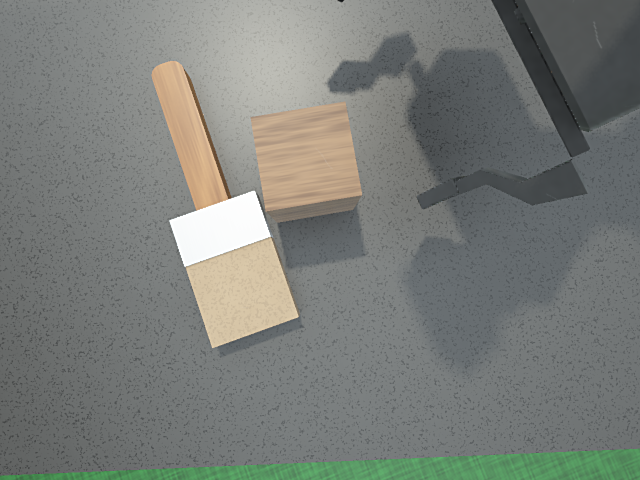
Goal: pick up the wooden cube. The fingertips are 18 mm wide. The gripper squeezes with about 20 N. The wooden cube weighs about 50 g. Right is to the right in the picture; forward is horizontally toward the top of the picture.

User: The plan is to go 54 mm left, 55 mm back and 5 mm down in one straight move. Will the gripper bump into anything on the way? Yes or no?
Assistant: No
